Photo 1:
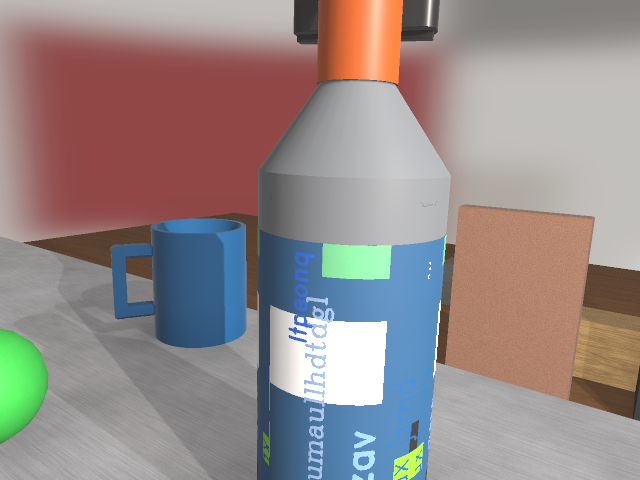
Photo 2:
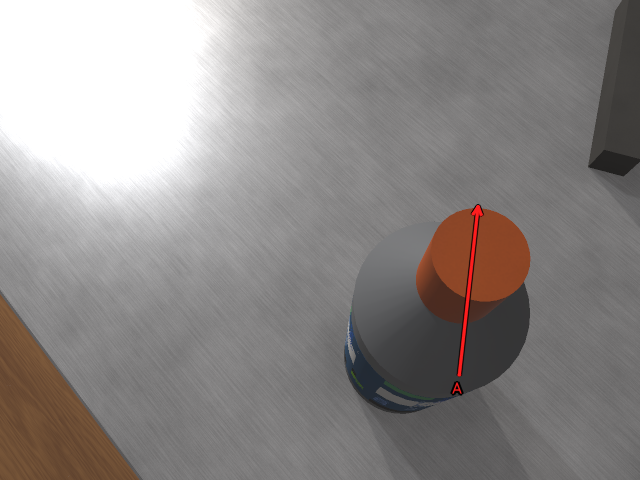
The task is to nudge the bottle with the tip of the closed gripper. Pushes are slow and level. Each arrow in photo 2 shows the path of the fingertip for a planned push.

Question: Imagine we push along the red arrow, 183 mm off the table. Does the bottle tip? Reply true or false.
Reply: true

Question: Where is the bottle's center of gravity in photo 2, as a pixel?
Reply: [418, 331]
